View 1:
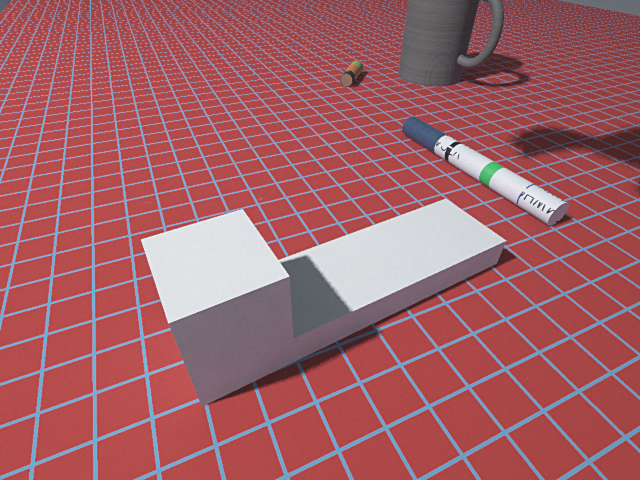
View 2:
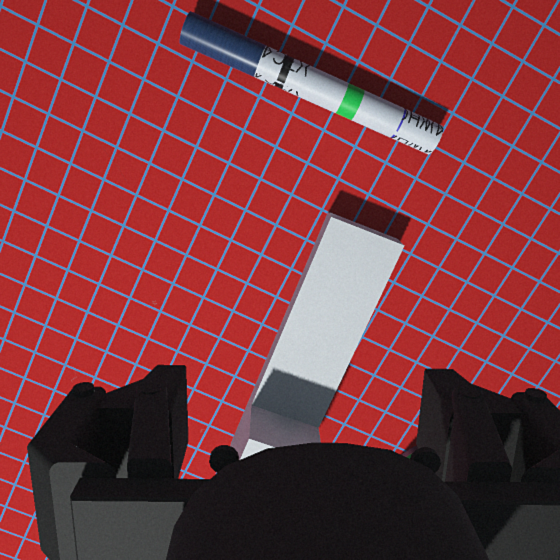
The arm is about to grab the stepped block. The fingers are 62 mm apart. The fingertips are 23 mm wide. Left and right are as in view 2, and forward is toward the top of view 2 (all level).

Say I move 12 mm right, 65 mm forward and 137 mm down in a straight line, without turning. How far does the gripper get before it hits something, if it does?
All the way
